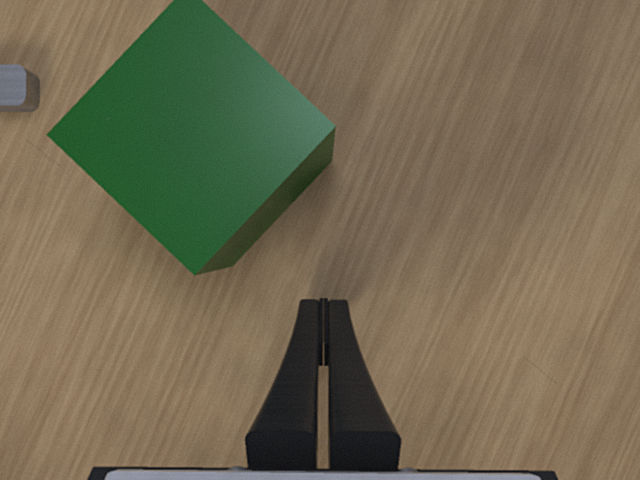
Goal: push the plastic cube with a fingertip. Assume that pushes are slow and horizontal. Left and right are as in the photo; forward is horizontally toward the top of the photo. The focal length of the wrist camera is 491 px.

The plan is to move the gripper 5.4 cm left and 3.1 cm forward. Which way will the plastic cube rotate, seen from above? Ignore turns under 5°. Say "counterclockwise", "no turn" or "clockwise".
clockwise

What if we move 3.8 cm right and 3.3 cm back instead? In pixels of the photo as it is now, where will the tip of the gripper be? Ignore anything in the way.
(436, 406)

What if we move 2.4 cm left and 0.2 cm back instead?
(254, 316)
